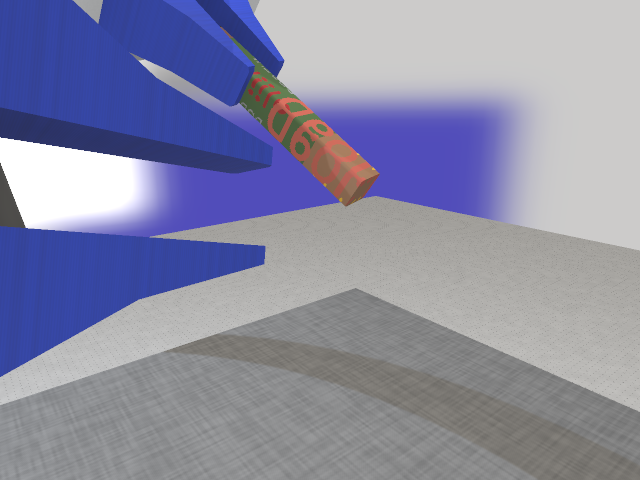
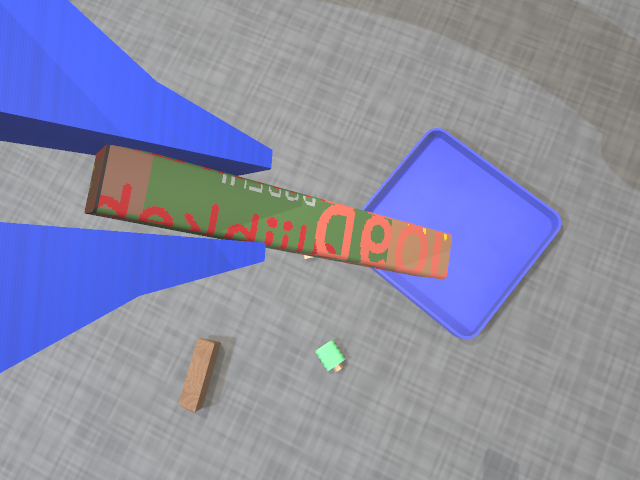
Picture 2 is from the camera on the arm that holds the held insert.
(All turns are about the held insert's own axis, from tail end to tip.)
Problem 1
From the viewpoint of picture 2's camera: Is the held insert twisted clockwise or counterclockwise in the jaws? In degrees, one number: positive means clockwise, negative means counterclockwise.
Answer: 0
